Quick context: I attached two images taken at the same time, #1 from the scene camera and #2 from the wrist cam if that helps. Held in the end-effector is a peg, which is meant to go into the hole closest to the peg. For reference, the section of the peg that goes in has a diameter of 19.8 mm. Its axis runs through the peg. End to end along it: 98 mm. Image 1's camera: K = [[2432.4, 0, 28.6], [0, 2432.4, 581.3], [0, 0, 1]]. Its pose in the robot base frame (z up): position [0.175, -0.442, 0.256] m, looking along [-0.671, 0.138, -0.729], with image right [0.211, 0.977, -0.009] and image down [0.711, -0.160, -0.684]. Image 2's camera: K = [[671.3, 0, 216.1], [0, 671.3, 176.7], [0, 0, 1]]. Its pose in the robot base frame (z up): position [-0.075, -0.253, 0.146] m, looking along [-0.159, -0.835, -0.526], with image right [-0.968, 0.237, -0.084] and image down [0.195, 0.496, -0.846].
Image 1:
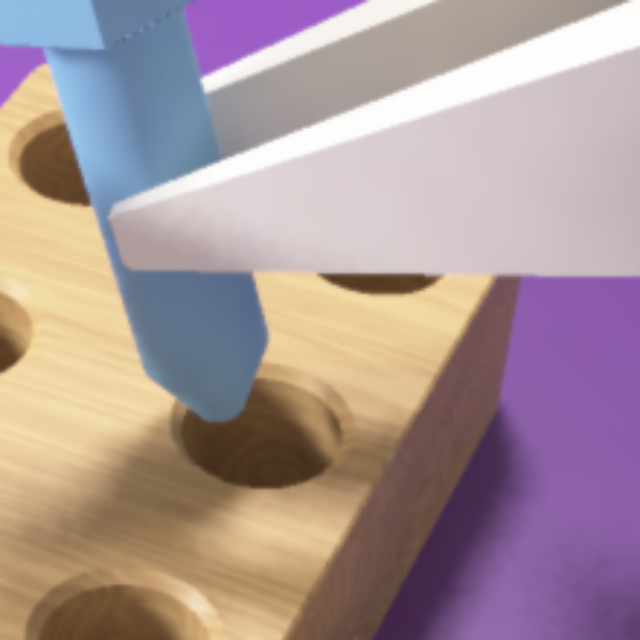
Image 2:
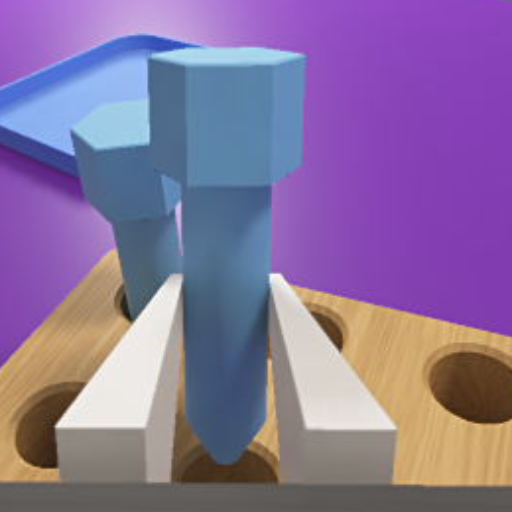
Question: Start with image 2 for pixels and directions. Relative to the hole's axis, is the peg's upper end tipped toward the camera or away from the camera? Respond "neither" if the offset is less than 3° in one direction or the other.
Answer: Away

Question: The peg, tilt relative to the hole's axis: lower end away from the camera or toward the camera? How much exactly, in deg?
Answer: Toward, 15°

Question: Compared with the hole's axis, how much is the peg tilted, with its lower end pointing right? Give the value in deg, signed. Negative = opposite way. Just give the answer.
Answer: -6

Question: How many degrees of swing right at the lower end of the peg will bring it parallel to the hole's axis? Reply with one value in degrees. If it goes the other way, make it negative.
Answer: 6

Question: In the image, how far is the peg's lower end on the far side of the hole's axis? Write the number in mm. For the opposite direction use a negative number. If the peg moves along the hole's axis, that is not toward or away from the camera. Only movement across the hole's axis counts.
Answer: 6.4

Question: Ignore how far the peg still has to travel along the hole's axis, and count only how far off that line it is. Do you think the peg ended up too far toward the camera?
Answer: No
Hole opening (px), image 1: (262, 424)
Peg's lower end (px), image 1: (222, 408)
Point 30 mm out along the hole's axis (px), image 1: (274, 274)
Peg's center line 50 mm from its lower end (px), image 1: (144, 138)
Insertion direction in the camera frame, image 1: [0.01, 0.68, 0.73]
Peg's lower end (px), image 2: (225, 454)
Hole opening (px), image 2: (227, 487)
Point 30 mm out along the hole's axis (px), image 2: (217, 404)
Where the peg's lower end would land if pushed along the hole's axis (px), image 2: (226, 463)
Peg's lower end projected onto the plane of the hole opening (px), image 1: (221, 424)
